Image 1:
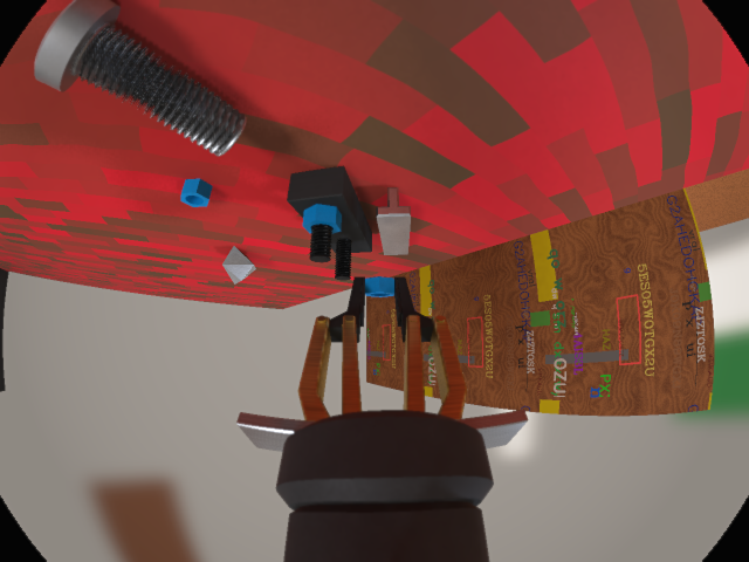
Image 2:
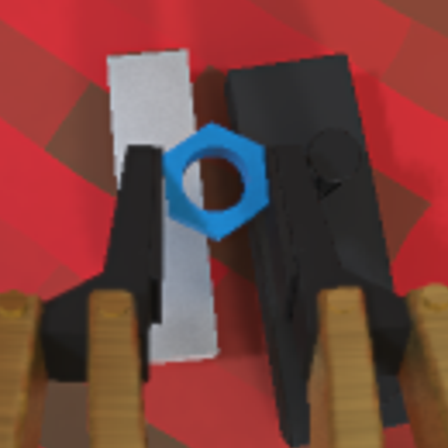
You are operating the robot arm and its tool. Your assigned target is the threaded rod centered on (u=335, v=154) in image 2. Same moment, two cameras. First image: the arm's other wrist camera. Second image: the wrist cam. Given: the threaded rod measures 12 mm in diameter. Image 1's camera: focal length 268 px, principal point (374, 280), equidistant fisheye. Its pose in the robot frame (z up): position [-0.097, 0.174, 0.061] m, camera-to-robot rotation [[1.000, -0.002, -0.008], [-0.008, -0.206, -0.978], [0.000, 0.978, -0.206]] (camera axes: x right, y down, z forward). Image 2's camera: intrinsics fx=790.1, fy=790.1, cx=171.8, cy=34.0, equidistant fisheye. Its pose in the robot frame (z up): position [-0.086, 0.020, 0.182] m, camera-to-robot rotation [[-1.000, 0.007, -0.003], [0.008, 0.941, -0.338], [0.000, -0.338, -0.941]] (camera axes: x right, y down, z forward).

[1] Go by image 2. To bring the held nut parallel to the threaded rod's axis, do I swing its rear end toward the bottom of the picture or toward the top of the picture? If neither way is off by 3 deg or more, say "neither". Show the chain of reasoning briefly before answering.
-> Leading end at (212, 186)
10 mm back along its center line: (215, 179)
If it were straight, that would be at (215, 179)
The difference has a component of 0.0 px toward the bottom of the picture
At about 5.16 px/mm, that's 0.0 / 5.16 = 0.0 mm
Its rear end leans asin(0.0 / 10) = 0° that way
Answer: neither

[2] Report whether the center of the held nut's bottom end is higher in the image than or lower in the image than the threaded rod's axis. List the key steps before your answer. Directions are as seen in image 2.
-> Leading end at (212, 186), threaded rod at (335, 154)
Gap along the axis ≈ 2.3 mm
Pushed straight on, it lands at (212, 188)
Its miss has a component of 32.2 px toward the bottom of the picture
Scale that way ≈ 4.73 px/mm
Offset = 32.2 / 4.73 = 6.8 mm
Answer: lower
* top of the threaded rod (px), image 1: (342, 278)
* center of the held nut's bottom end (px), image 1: (379, 279)
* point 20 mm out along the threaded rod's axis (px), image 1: (342, 306)
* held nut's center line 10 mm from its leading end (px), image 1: (379, 294)
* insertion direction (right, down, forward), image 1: [0.00, -0.98, 0.21]
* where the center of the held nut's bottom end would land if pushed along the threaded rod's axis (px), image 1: (379, 276)
